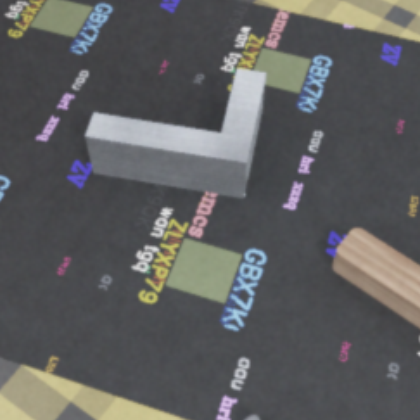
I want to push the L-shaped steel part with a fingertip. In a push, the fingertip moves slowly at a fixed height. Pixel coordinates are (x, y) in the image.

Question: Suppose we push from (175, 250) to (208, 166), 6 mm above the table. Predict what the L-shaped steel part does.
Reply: It slides, and turns counterclockwise by about 20° (seen from above).
